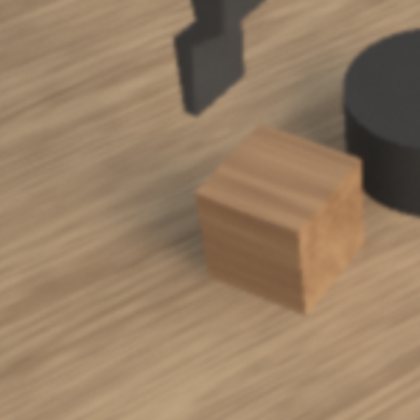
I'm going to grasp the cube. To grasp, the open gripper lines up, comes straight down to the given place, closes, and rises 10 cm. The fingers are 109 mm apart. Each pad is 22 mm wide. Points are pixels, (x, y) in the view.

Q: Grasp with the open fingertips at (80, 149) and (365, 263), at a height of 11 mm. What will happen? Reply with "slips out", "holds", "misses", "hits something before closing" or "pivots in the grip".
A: holds
